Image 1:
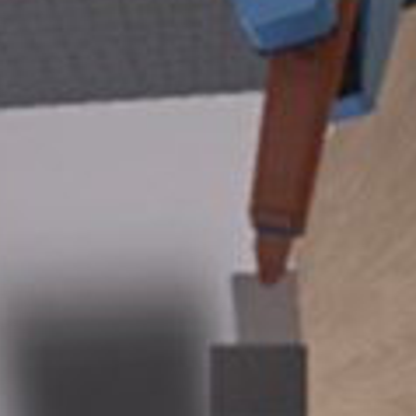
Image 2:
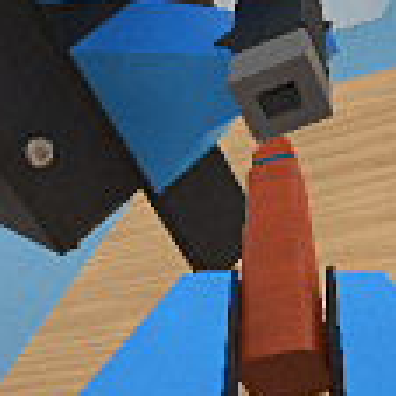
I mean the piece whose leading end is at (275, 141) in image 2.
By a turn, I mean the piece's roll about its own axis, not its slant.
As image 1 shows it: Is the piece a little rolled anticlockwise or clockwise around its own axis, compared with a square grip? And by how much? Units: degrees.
Clockwise, 17.8°

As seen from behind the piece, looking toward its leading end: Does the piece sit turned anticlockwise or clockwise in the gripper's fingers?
Anticlockwise

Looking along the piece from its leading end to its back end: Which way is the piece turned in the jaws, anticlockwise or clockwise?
Clockwise
